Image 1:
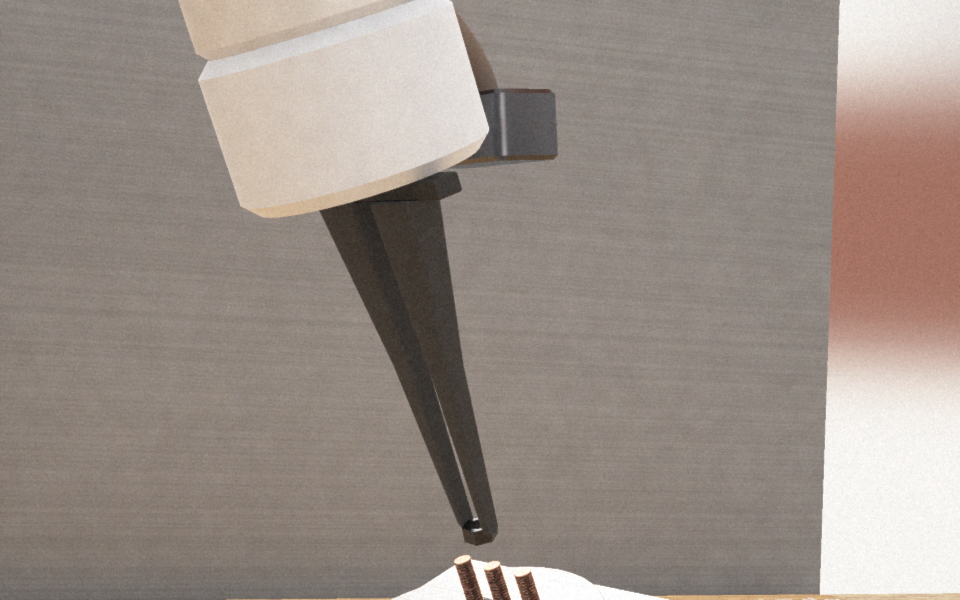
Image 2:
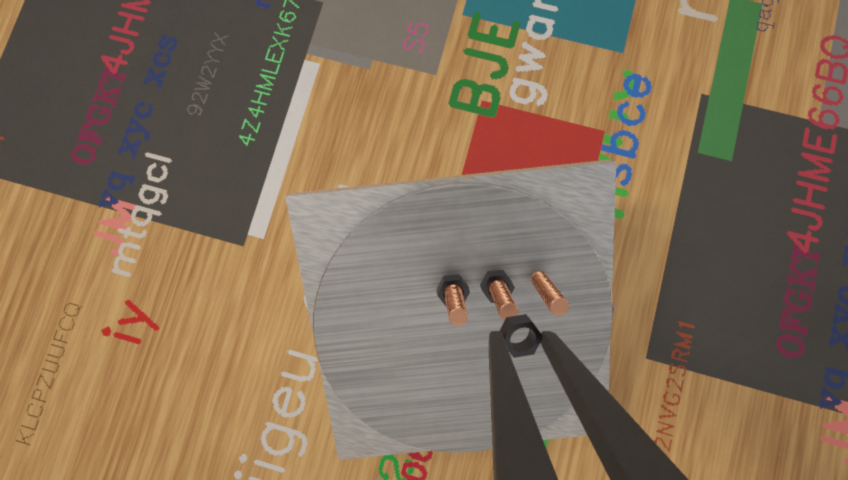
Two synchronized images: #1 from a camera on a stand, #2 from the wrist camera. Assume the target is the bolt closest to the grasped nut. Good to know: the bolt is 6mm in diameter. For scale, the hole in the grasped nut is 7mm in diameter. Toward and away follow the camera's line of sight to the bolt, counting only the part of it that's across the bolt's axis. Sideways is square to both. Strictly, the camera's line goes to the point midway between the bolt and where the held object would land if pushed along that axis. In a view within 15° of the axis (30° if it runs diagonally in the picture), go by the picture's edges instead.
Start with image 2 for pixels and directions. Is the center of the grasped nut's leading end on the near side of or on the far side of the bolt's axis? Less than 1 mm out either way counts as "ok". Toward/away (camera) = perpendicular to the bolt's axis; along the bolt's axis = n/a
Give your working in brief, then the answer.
Image 2: leading end at (516,331), bolt at (508,312)
Image 1: leading end at (481,538), bolt at (491,565)
Let g be the gap along the axis, d the offset away from image 2's camera, and s the offset to the right in image 2
s ≈ -0.2 mm
In image 2 it looks 5.4 mm out along the axis: 0.49 g + 0.87 d = 5.4
In image 1 it looks 9.1 mm out along the axis: 0.92 g - 0.32 d - 0.23 s = 9.1
Solving: g = 10.0 mm, d = 0.6 mm
Answer: ok
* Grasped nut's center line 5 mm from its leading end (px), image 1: (478,524)
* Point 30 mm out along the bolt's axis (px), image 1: (464,480)
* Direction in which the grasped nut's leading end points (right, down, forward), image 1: [0.18, 0.94, 0.29]
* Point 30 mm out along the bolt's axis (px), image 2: (536,373)
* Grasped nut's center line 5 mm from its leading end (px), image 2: (523,339)
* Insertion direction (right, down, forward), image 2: [-0.02, -0.30, 0.95]
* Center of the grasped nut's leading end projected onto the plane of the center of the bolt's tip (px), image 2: (509,314)
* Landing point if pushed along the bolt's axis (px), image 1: (490,566)

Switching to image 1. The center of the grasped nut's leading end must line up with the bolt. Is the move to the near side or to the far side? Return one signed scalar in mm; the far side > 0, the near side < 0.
0.3

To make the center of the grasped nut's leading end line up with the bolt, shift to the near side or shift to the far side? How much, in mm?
Far side, 0.3 mm

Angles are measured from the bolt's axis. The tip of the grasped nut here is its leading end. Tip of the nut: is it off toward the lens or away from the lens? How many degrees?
Away from the lens, 4°

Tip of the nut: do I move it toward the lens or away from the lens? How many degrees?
Toward the lens, 4°
